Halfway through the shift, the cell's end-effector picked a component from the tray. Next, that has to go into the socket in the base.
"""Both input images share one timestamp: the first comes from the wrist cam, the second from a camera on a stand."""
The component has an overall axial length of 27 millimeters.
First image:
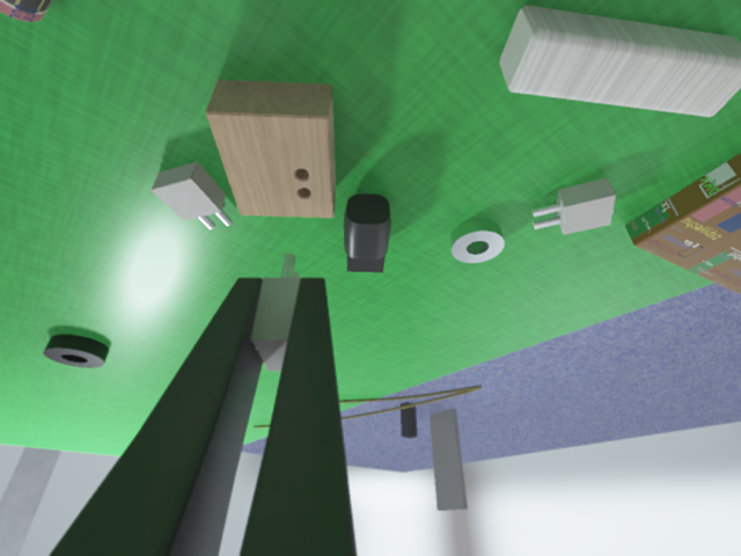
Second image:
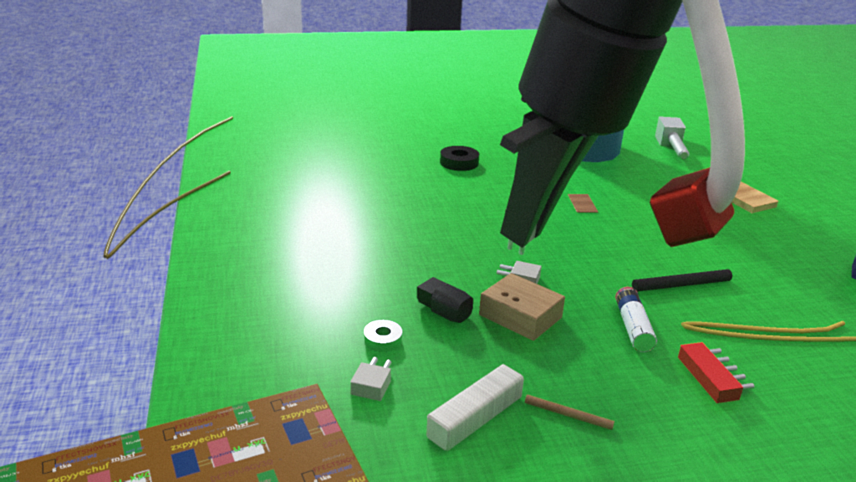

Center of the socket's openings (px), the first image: (303,184)
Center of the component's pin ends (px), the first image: (292,266)
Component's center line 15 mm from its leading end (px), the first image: (285,312)
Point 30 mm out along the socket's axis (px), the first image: (293,259)
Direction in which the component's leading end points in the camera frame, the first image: [0.00, -0.80, 0.60]
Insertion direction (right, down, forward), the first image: [0.00, -0.83, 0.55]
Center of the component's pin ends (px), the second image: (515,250)
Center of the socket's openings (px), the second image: (510,296)
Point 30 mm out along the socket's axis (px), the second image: (515,254)
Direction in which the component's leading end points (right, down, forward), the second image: [-0.08, 0.85, 0.52]
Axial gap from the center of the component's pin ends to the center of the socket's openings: 32 mm
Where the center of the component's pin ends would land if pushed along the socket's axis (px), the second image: (510,296)
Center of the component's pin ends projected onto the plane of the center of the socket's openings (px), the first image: (303,184)
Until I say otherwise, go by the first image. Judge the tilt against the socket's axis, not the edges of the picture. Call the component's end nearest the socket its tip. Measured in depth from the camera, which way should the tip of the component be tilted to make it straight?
Toward the camera
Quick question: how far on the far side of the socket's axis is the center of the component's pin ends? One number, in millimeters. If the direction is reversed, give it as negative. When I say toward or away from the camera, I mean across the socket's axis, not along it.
0
